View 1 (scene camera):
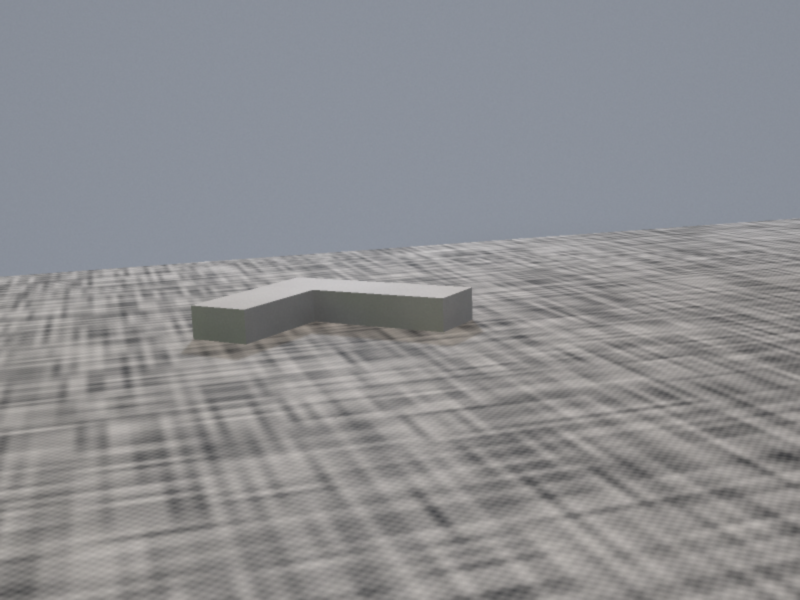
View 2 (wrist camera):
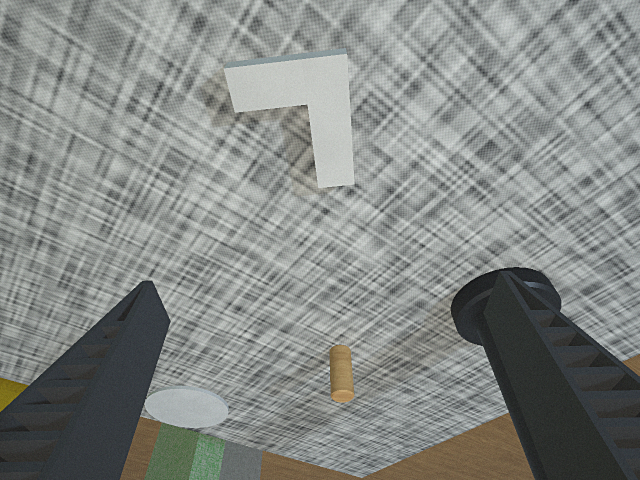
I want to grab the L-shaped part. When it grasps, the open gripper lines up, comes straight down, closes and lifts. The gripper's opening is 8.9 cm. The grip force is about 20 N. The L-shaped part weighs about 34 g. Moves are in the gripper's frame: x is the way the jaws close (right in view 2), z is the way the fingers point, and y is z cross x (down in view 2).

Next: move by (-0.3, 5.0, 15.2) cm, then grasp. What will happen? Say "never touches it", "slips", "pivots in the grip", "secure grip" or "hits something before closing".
secure grip

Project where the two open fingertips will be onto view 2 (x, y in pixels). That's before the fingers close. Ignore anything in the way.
(251, 176) and (384, 172)

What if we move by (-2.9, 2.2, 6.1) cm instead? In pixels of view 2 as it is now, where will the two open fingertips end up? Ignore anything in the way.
(155, 229) and (359, 224)

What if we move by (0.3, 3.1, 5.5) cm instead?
(230, 253) and (434, 247)

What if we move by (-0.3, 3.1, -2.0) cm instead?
(160, 429) and (477, 422)

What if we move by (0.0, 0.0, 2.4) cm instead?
(185, 244) and (463, 236)

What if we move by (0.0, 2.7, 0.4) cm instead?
(190, 347) and (464, 340)

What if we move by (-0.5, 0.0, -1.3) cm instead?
(124, 344) and (489, 335)

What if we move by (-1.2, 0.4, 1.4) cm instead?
(140, 275) and (431, 267)
